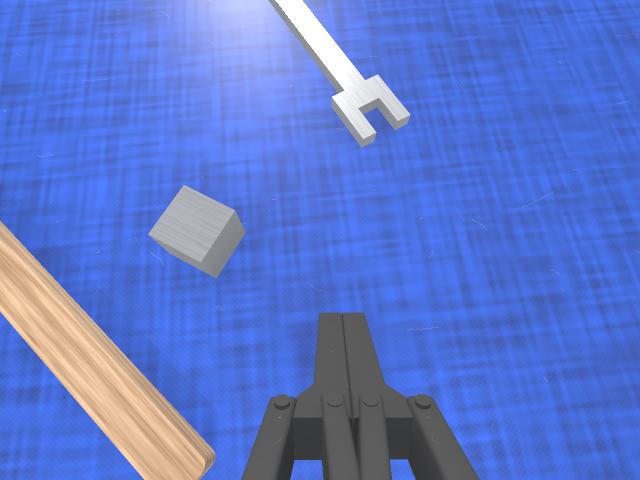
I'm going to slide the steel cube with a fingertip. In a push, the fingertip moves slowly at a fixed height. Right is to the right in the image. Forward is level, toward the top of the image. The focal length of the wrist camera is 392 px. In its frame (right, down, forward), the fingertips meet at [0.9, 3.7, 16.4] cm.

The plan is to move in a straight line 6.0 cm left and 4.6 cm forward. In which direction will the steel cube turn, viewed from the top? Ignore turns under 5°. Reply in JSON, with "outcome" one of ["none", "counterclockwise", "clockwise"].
{"outcome": "counterclockwise"}

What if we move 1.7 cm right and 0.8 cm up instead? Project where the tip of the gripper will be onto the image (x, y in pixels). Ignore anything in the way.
[384, 327]

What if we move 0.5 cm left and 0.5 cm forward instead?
[329, 317]
